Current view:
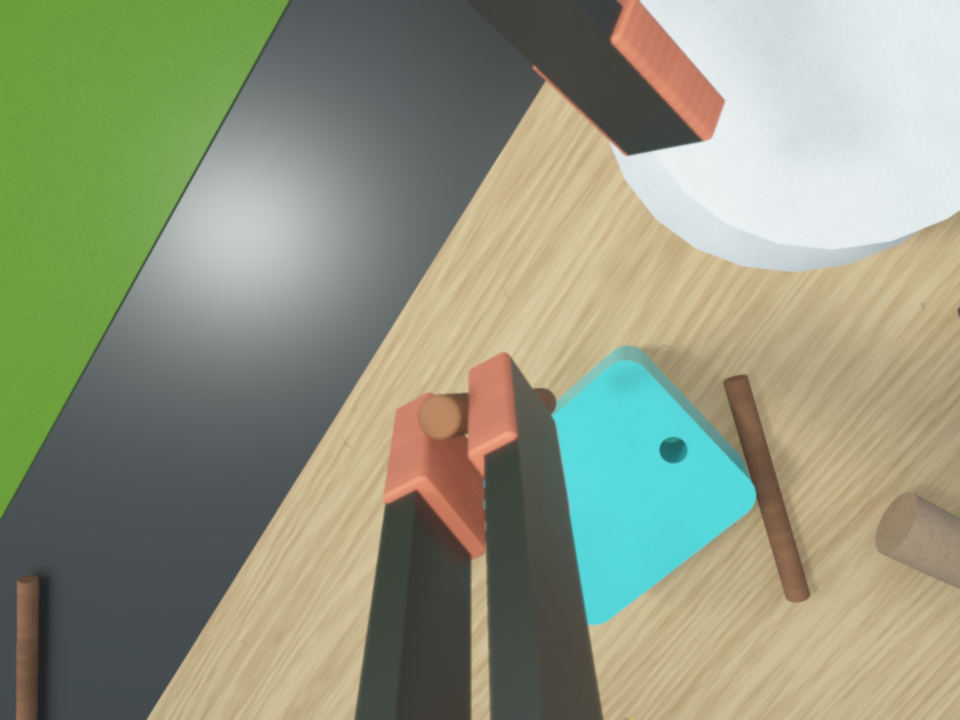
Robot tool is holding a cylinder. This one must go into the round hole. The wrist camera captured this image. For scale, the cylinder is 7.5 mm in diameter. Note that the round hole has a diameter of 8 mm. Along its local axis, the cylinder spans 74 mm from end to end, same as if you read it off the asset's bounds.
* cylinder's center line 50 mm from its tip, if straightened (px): (511, 461)
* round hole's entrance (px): (673, 450)
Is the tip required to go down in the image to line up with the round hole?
yes
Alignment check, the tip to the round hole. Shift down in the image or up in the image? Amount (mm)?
down, 19.8 mm
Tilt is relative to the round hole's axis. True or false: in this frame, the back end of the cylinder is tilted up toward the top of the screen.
True
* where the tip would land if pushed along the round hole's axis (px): (554, 378)
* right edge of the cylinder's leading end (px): (556, 403)
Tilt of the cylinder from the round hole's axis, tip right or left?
right
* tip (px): (542, 402)
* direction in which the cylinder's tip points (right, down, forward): [0.31, 0.02, 0.95]
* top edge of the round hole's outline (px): (674, 436)
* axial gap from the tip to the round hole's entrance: 31.9 mm
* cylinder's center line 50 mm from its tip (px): (481, 411)
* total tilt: 13 deg
